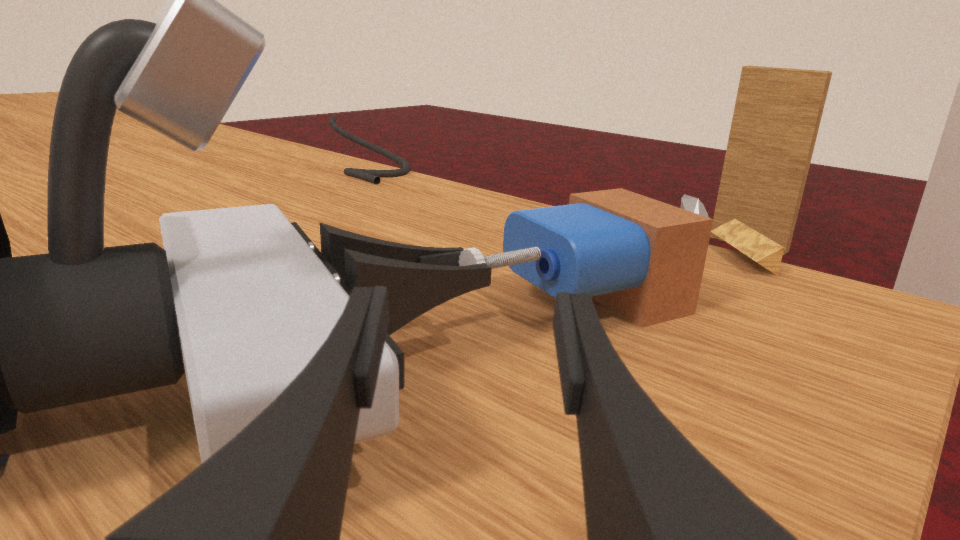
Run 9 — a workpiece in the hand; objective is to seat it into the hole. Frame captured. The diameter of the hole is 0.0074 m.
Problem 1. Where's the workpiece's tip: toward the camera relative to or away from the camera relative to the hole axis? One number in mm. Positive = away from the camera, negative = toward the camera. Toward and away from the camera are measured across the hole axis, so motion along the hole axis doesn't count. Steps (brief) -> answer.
Leading end at [536, 253], hole at [544, 265]
Gap along the axis ≈ 3.0 mm
Pushed straight in, it lands at [542, 252]
Its miss has a component of 0.7 px toward the camera
Scale that way ≈ 1.3 px/mm
Offset = 0.7 / 1.3 = 0.5 mm
Answer: -0.5
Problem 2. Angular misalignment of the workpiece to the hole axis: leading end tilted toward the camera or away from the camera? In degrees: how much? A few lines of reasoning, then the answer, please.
Leading end at [536, 253]
20 mm back along its center line: [499, 260]
If it were straight, that would be at [497, 259]
The difference has a component of 1.6 px toward the camera
At about 1.21 px/mm, that's 1.6 / 1.21 = 1.3 mm
Its back end leans asin(1.3 / 20) = 4° that way, so its leading end points away from the camera
Answer: away, 4 degrees
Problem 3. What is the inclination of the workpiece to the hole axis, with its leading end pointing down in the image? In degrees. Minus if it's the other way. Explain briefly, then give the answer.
Leading end at [536, 253]
20 mm back along its center line: [499, 260]
If it were straight, that would be at [497, 259]
The difference has a component of 1.1 px down in the image
At about 2.39 px/mm, that's 1.1 / 2.39 = 0.5 mm
Its back end leans asin(0.5 / 20) = 1° that way, so its leading end points up in the image
Answer: -1
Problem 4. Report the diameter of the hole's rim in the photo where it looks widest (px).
17 px
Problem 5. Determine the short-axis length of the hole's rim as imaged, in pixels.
10 px
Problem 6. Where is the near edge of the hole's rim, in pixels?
[548, 265]
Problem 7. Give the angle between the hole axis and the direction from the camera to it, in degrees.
56 degrees
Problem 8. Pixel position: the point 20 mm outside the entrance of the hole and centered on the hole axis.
[505, 272]
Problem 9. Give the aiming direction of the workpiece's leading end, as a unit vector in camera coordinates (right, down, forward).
[0.83, -0.17, 0.53]
